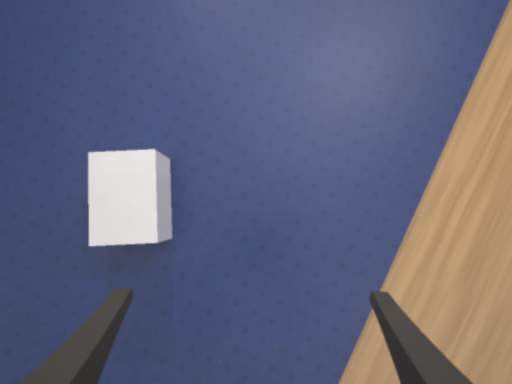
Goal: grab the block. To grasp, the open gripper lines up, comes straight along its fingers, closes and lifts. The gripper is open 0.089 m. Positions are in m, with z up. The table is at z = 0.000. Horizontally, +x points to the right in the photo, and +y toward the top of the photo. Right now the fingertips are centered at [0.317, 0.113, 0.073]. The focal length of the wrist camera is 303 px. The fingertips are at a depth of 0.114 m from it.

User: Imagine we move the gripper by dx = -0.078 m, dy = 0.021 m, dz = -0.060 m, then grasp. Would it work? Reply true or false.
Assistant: true

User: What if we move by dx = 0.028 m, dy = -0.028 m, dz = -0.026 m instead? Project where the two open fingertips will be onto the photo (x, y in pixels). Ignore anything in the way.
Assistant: [214, 340] and [410, 343]

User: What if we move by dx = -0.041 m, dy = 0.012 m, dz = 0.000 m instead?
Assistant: [25, 258] and [262, 261]
